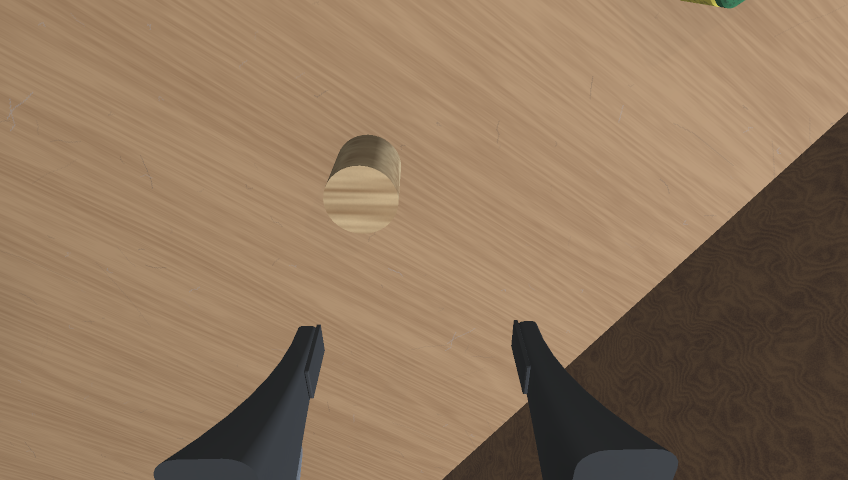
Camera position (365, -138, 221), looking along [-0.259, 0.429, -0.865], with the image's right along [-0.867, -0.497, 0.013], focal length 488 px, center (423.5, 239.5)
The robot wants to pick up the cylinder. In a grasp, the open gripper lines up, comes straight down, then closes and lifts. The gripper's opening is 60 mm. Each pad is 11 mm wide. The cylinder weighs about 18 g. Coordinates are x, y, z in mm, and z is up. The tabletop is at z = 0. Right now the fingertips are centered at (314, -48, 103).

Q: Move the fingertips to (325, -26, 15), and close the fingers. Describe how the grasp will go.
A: The fingers miss it, and close on air.

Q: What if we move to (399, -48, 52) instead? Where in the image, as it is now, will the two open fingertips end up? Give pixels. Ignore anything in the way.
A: (130, 154) and (295, 151)

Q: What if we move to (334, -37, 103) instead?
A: (248, 336) and (438, 332)

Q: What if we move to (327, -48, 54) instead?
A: (312, 241) and (463, 238)

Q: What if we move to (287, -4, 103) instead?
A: (342, 443) and (504, 440)

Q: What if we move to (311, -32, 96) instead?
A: (313, 358) and (488, 354)

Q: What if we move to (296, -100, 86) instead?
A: (455, 209) and (648, 205)

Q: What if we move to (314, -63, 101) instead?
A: (343, 301) and (539, 297)

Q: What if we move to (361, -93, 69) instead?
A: (259, 111) and (451, 107)
